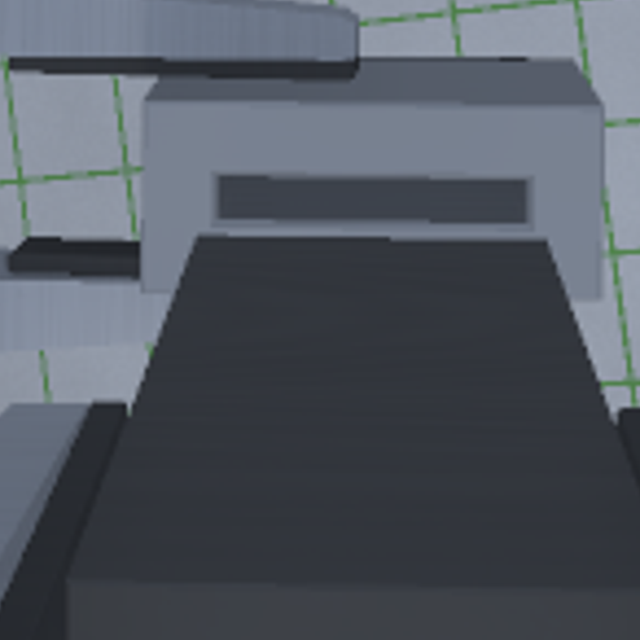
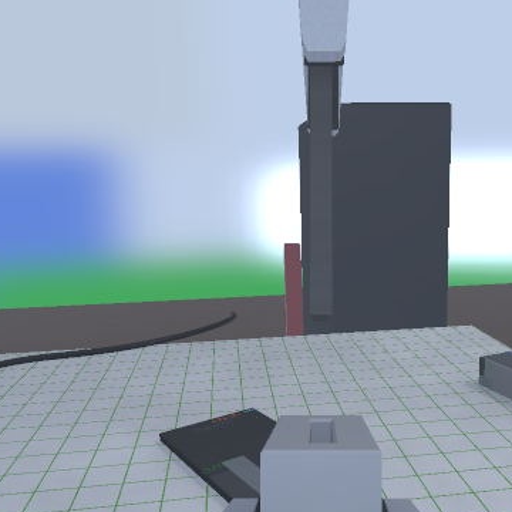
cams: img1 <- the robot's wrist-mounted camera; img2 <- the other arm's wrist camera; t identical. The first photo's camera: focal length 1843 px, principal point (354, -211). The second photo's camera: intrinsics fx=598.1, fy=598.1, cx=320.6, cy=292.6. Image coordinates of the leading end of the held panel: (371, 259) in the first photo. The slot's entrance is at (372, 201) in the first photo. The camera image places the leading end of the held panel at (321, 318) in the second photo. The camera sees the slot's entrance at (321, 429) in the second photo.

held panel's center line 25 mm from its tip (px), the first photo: (370, 355)
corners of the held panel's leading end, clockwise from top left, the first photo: (196, 234), (546, 239), (546, 284), (196, 279)
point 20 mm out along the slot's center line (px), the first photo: (371, 257)
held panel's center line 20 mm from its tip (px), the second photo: (321, 215)
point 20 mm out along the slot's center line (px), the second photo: (321, 322)
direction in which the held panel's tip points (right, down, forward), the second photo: [0.00, 1.00, -0.08]
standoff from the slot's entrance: 20.8 mm
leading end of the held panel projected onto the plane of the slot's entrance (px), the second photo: (321, 429)
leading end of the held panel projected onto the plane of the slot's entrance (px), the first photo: (372, 201)
